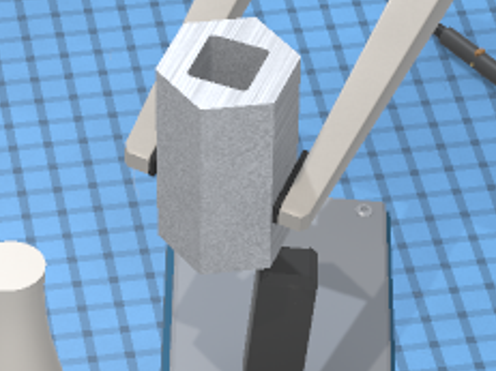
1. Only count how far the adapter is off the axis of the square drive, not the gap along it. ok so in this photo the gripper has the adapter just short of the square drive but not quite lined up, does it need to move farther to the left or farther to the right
farther to the right

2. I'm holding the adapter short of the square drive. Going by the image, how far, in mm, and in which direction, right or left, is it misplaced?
14.1 mm, left

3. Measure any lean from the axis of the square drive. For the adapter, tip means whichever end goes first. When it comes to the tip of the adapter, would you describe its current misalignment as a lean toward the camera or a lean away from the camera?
Away

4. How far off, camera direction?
1.4 mm too close to the camera.

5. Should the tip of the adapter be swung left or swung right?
It should be swung left.

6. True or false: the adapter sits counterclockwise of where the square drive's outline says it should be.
False.
